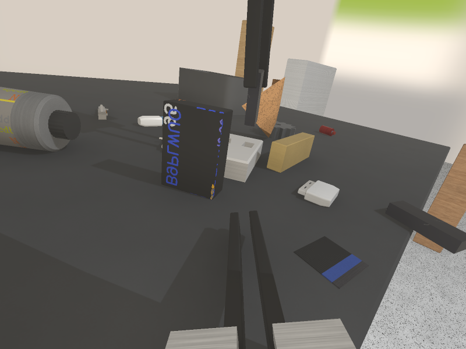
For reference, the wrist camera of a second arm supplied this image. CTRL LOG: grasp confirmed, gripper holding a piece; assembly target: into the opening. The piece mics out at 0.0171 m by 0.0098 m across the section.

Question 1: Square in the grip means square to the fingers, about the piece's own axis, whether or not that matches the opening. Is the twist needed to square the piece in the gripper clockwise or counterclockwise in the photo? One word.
clockwise
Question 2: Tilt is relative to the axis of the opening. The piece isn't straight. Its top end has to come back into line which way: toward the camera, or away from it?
away
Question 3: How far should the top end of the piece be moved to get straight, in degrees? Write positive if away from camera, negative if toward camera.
+10.7°
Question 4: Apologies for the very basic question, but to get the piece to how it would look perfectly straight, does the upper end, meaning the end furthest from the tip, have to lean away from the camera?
Yes
